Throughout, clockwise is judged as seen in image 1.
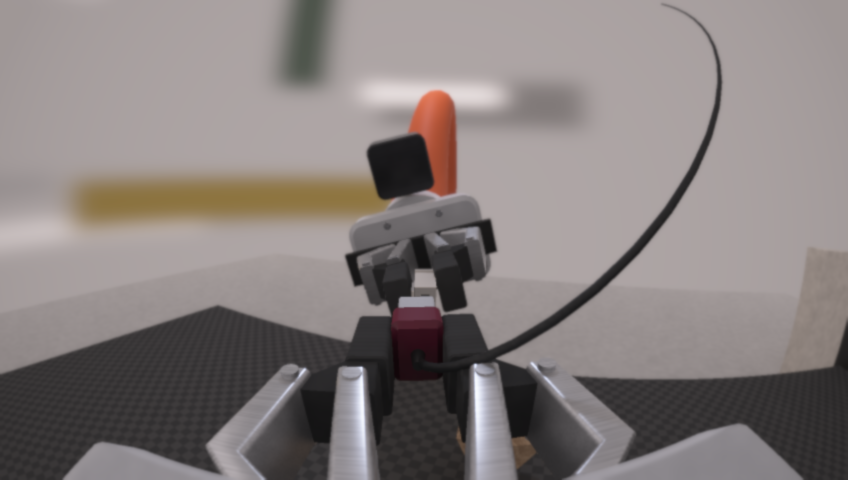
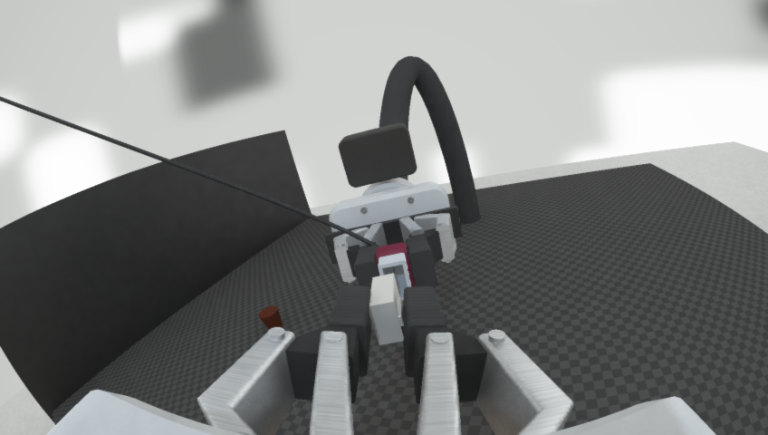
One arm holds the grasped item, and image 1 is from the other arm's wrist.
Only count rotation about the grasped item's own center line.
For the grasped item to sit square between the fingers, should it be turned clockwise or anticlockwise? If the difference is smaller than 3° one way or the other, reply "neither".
anticlockwise
